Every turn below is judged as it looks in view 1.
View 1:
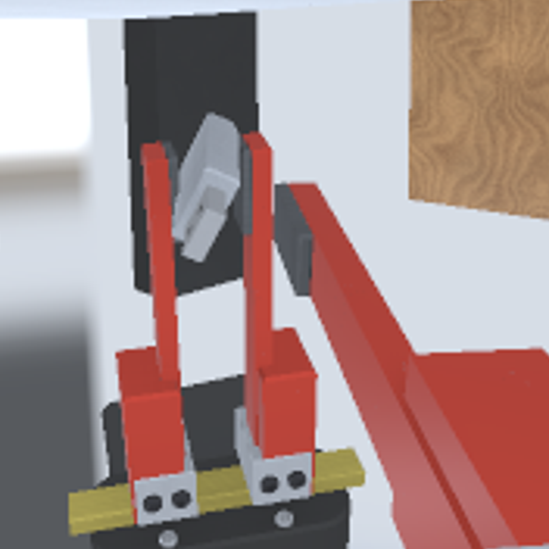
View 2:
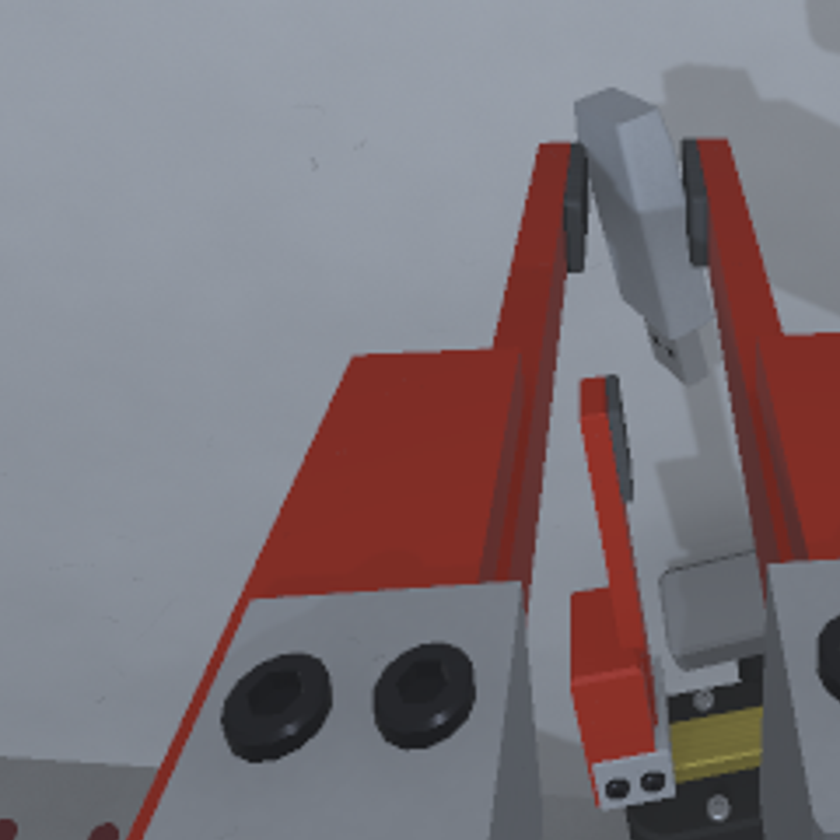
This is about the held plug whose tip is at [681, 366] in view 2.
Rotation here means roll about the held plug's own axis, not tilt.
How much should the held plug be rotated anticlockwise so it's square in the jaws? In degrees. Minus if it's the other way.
27.3
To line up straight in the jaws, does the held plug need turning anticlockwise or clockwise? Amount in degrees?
27.3° anticlockwise
